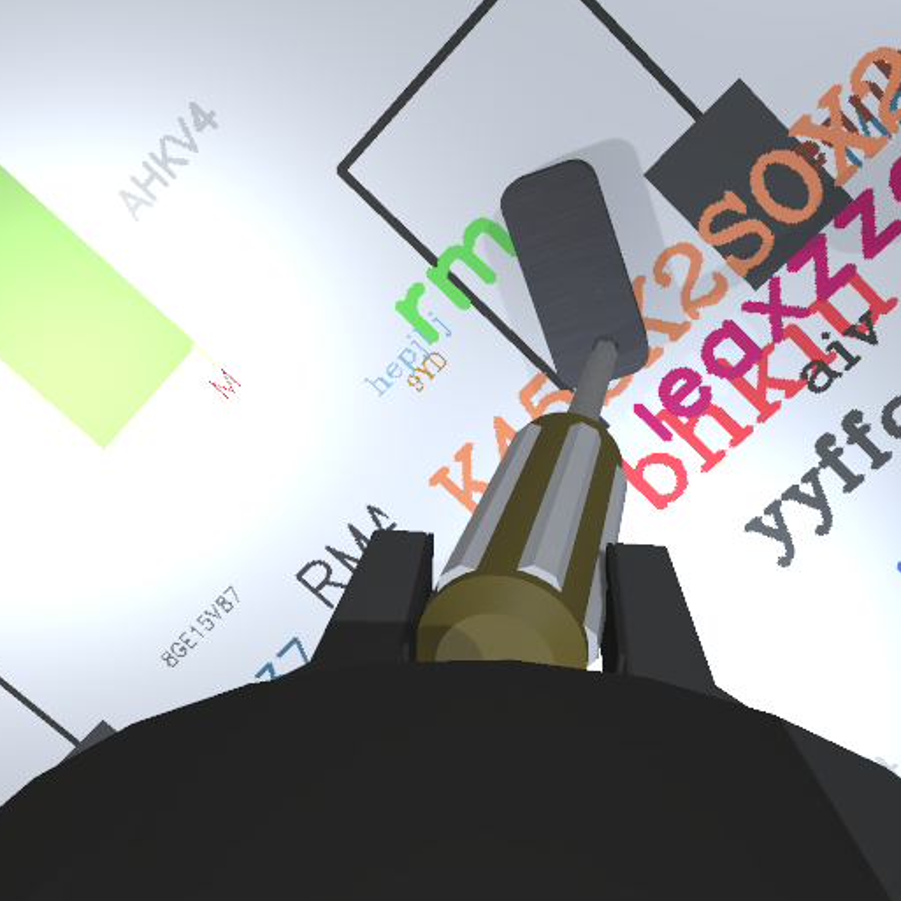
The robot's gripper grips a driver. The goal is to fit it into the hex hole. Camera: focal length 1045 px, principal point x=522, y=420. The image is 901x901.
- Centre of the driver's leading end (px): x=605, y=351
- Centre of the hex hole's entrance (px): x=605, y=347
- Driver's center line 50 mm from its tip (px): x=584, y=410
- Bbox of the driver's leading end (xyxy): [592, 340, 617, 363]
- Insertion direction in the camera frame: [0.08, -0.30, 0.95]
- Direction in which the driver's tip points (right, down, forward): [0.15, -0.29, 0.94]
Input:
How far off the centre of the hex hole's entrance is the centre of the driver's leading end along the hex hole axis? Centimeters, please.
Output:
Can't tell exactly when looking along the axis: probably 0.00 to 2.60 cm. A side view would help.
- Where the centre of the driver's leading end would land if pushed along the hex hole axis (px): x=605, y=347
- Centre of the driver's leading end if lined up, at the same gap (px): x=605, y=351
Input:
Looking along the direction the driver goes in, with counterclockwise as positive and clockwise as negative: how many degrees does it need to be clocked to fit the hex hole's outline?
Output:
22°
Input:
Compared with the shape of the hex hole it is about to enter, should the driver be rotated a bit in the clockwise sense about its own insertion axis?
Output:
No
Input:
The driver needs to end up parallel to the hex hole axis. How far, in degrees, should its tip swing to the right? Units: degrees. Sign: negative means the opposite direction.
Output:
-4
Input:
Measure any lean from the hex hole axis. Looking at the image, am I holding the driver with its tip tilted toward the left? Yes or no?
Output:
No
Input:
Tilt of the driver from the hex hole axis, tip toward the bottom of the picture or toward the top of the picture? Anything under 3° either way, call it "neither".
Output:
neither
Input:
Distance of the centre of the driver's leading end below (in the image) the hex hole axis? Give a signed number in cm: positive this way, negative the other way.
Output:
0.01
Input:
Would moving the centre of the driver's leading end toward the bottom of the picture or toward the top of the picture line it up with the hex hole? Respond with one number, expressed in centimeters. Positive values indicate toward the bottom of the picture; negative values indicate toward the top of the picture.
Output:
-0.01
